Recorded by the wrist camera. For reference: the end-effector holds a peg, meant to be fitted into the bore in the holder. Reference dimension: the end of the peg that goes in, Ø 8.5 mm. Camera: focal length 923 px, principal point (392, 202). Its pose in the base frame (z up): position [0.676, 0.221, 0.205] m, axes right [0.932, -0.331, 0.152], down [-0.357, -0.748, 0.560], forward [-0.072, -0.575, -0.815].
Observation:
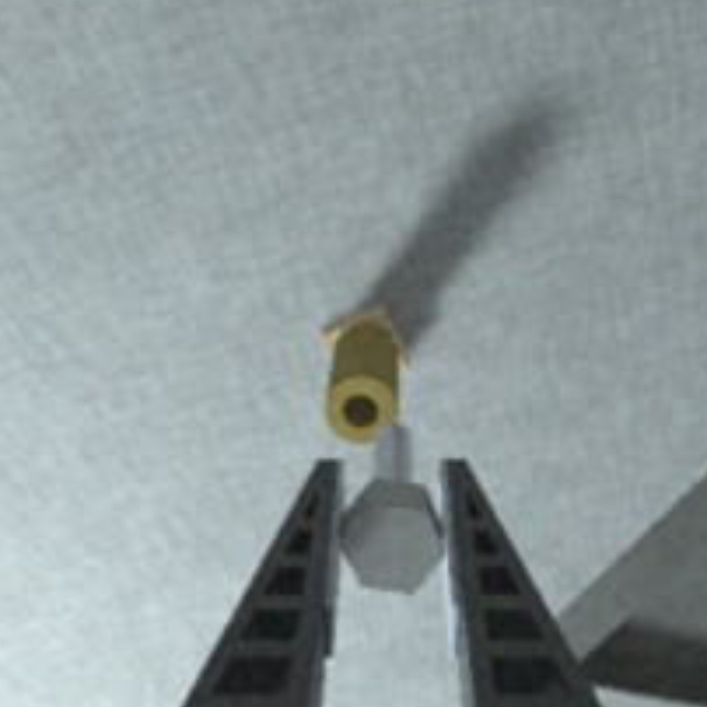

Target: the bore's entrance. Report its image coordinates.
(361, 410)
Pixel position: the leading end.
(393, 441)
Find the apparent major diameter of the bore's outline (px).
36 px
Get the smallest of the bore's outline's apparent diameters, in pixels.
33 px
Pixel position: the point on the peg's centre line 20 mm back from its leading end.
(392, 483)
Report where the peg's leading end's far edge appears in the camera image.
(392, 460)
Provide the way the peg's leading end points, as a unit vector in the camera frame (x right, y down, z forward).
[0.01, -0.14, 0.99]
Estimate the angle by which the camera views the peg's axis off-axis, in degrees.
23°
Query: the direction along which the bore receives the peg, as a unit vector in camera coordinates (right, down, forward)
[0.00, -0.20, 0.98]
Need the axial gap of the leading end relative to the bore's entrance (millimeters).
33 mm
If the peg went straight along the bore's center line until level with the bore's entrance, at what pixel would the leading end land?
(393, 382)
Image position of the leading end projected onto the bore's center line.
(356, 474)
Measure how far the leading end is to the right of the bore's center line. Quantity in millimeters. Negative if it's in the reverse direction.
8
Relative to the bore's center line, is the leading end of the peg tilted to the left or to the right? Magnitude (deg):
0°
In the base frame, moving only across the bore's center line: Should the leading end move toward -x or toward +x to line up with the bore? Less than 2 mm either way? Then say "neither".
-x
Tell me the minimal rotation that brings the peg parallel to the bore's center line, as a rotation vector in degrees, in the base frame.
[3, -1, 0]
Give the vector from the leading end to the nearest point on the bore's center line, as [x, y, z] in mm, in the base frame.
[-10.2, -3.8, 1.7]
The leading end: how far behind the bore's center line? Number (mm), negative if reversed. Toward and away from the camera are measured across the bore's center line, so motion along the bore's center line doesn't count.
-8
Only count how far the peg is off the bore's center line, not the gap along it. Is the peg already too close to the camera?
Yes
